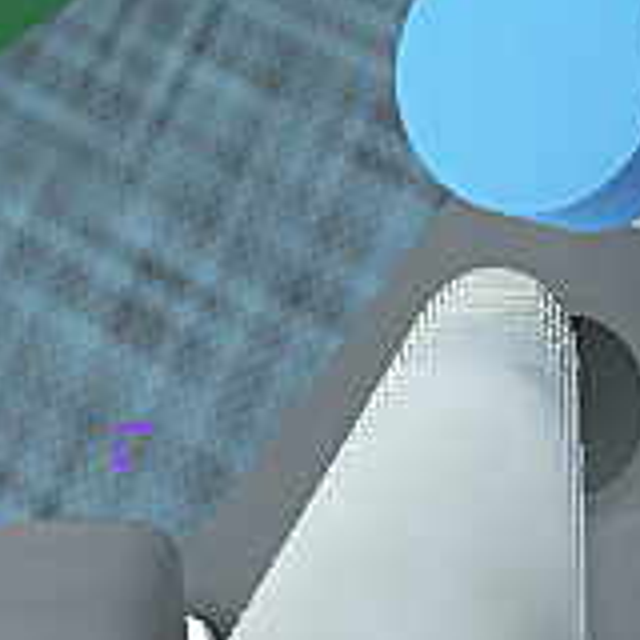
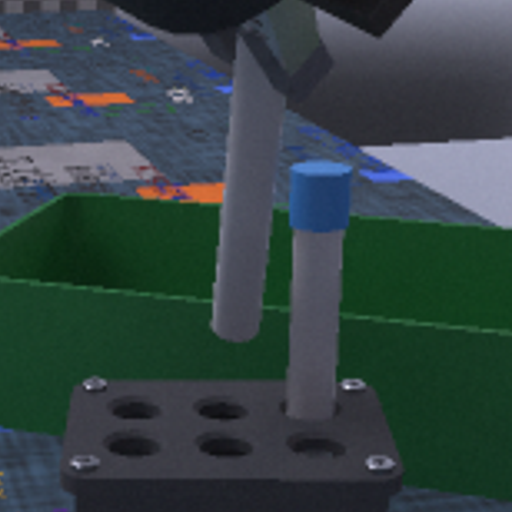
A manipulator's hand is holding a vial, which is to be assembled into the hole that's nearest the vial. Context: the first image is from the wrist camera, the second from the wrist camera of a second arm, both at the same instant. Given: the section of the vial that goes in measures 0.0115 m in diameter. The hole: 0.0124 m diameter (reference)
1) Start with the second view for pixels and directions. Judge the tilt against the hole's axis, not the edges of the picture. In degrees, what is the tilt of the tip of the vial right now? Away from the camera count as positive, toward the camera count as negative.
+16°
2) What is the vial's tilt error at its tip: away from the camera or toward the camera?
The tip is off by 16° away from the camera.
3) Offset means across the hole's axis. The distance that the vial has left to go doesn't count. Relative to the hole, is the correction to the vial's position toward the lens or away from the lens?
Toward the lens
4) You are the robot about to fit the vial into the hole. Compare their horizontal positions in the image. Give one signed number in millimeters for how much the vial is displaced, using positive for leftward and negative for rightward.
-2 mm
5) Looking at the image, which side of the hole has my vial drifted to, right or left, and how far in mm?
Right, 2 mm
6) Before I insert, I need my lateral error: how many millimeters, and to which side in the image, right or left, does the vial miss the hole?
2 mm, right
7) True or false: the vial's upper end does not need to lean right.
true
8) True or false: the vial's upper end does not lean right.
false
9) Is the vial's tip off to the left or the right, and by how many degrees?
The left, 4°
